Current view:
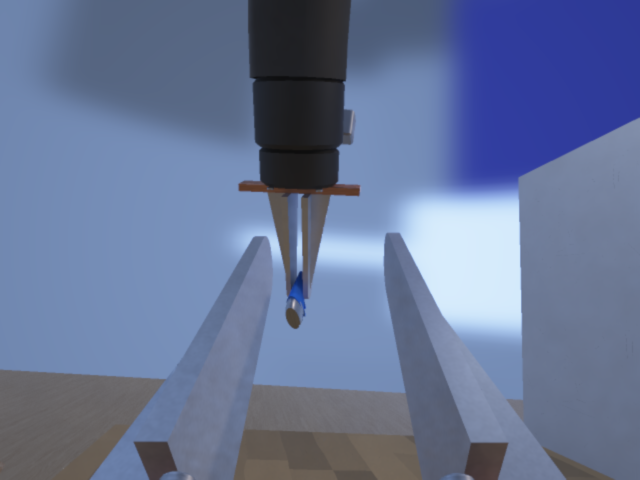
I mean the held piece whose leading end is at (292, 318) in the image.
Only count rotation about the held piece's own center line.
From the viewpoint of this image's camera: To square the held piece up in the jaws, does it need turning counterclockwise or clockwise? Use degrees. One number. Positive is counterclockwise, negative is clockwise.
-5

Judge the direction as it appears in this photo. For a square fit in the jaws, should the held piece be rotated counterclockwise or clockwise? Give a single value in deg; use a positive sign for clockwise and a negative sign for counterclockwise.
5

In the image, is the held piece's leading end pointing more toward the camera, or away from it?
toward

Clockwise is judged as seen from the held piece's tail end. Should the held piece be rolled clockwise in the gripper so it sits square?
no
